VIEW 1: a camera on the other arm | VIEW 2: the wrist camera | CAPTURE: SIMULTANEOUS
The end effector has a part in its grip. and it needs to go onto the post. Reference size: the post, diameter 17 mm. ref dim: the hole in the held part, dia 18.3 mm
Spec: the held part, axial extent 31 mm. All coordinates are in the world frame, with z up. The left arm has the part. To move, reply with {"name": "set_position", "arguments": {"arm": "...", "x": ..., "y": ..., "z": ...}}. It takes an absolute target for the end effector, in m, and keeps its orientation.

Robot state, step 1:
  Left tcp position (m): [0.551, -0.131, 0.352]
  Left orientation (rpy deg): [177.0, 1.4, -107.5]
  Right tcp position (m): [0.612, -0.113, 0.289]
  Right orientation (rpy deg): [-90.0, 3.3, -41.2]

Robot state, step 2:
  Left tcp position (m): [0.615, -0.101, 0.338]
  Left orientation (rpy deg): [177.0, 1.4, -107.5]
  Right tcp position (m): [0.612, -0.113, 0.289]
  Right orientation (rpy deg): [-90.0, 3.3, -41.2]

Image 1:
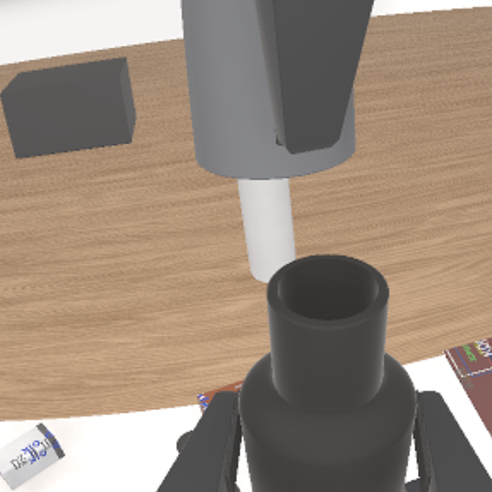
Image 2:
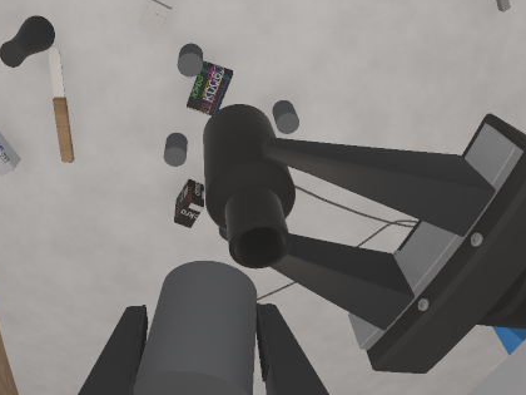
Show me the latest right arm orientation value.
[-90.0, 3.3, -41.2]
